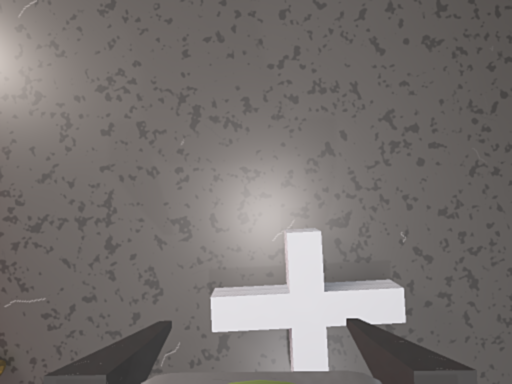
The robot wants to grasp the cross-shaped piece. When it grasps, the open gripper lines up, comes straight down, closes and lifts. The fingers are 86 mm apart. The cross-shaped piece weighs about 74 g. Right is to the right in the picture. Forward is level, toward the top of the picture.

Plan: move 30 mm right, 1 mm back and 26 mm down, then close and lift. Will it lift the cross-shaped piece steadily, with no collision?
No.

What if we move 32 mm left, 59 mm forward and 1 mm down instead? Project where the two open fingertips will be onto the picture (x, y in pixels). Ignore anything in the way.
[109, 204] and [281, 202]

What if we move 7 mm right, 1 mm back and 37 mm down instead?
[199, 302] and [340, 300]
